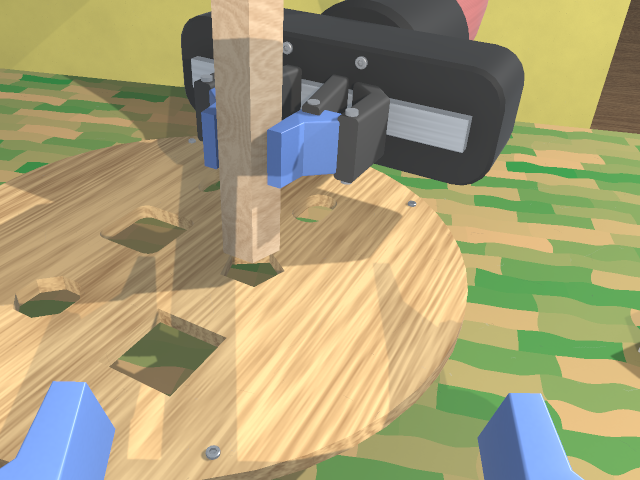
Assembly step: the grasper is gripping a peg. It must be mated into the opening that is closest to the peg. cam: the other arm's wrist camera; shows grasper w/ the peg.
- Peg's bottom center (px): [251, 246]
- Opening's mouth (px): [252, 266]
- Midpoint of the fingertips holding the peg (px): [240, 150]
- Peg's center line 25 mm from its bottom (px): [250, 190]
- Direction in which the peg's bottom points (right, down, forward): [-0.05, 0.83, 0.56]
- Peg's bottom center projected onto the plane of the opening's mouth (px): [251, 266]

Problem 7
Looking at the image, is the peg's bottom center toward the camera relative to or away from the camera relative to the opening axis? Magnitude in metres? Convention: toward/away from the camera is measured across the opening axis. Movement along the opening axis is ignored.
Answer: 0.0001 m toward
